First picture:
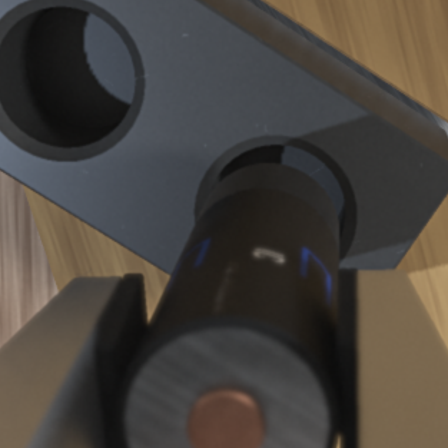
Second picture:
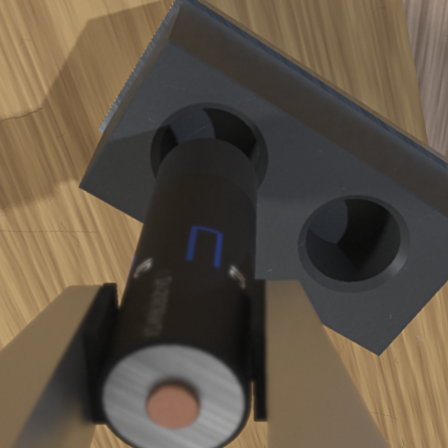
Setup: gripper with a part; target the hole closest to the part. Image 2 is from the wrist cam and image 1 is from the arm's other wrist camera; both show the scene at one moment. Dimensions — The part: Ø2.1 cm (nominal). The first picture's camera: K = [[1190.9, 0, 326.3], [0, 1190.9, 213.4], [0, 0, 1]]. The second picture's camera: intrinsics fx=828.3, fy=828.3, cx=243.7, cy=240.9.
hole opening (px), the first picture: (275, 215)
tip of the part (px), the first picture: (269, 231)
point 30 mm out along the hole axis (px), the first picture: (262, 269)
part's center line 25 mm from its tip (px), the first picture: (258, 280)
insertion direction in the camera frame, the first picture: [0.02, -0.24, 0.97]
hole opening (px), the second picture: (209, 159)
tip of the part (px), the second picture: (207, 184)
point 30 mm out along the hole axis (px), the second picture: (200, 221)
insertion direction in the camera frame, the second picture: [0.02, -0.48, 0.88]
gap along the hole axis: 12 mm
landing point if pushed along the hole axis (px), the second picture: (210, 161)
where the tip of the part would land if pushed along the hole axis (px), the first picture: (274, 211)

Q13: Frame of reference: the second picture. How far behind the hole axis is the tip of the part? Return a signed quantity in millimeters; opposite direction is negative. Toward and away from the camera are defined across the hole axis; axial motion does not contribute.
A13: +1

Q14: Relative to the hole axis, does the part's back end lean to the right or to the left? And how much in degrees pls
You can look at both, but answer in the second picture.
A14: 0.4° left
